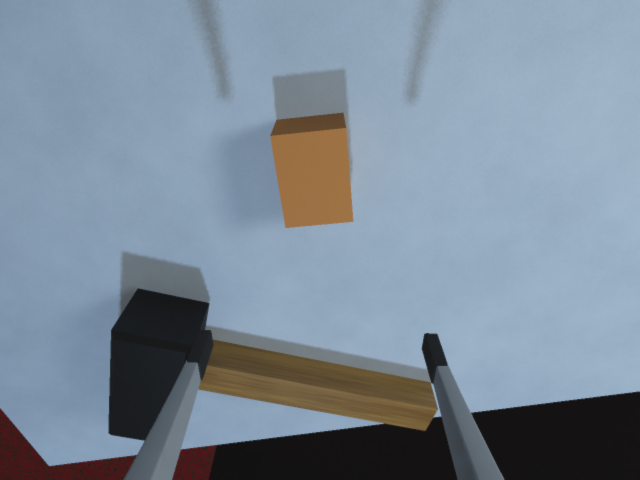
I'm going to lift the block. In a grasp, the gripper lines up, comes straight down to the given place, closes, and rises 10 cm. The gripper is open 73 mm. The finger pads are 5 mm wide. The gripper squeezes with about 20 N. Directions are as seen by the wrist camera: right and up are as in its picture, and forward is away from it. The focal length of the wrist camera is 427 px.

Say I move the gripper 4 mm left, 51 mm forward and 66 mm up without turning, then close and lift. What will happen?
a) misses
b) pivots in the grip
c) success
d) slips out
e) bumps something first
c

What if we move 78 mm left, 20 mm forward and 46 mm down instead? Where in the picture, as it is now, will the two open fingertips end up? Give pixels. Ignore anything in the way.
(28, 442) and (213, 445)

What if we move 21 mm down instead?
(212, 397) and (422, 400)
